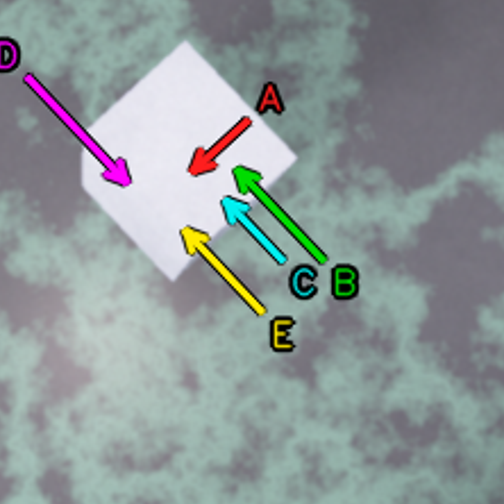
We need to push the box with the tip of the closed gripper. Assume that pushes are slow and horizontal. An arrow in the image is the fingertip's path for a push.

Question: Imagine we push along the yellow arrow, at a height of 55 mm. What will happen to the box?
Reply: It slides, and turns clockwise by about 10° (seen from above).
